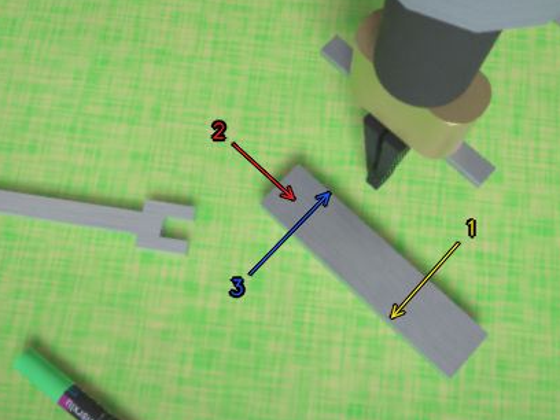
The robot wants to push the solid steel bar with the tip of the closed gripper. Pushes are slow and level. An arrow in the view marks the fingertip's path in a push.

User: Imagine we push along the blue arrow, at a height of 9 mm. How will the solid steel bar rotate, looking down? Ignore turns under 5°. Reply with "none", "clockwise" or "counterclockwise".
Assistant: clockwise
